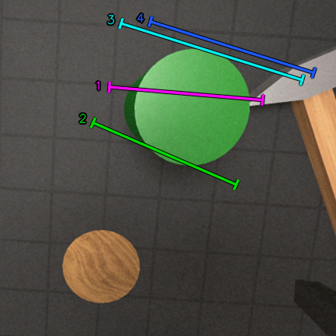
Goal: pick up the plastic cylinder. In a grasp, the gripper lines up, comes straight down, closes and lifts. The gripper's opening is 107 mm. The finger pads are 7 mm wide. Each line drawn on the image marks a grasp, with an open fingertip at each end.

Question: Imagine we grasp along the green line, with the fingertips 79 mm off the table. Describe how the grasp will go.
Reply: It slips out as the fingers close.
